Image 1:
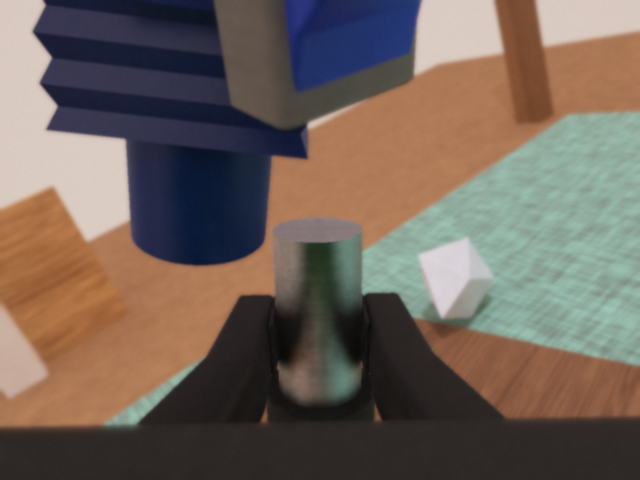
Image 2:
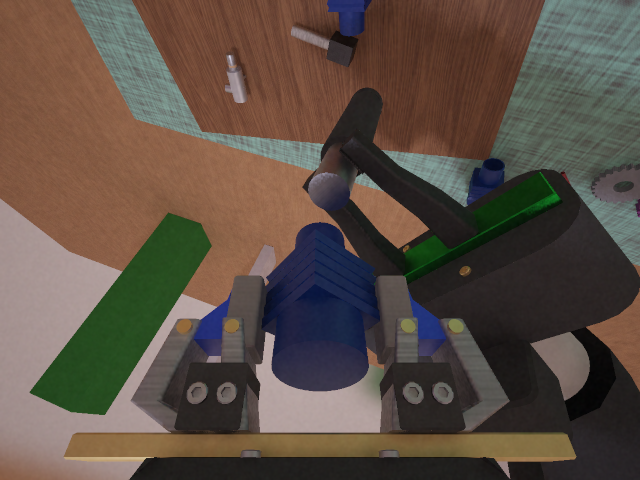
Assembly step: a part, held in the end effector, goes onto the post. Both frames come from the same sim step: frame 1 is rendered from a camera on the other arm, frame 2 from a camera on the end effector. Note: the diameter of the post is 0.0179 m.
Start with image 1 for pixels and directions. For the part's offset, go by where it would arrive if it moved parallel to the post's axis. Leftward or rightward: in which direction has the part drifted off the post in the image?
Leftward

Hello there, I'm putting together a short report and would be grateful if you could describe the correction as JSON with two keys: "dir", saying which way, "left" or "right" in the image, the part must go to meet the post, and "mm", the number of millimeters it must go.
{"dir": "right", "mm": 21}

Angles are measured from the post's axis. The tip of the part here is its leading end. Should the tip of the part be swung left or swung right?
It should be swung right.

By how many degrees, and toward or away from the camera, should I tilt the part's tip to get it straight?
11 degrees, toward the camera.

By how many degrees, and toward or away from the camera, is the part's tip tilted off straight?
11 degrees, away from the camera.

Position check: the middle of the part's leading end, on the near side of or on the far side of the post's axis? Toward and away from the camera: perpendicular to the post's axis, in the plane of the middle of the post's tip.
near side

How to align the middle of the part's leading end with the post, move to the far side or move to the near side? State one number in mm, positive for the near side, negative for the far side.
-11

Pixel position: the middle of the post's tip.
(317, 229)

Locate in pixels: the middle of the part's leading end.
(200, 232)

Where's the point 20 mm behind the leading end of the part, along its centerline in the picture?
(201, 116)

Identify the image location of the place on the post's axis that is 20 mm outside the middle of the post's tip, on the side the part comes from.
(315, 125)

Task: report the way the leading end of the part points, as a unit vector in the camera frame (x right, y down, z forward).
[-0.12, 0.87, 0.47]

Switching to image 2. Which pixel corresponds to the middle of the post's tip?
(328, 192)

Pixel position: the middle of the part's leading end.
(319, 241)

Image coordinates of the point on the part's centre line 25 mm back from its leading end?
(319, 281)

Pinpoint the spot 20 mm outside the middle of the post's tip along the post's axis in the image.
(317, 218)

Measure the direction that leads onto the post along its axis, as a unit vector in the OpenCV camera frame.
[0.23, -0.60, 0.77]

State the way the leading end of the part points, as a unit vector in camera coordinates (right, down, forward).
[0.00, -0.63, 0.78]

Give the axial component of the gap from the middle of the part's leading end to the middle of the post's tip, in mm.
4

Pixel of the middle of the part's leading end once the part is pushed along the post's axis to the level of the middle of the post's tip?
(321, 236)

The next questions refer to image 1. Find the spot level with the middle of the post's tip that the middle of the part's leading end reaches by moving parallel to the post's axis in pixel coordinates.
(201, 252)

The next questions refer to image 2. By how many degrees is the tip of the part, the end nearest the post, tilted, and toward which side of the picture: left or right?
13° to the left

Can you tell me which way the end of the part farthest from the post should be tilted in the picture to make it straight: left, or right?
Left
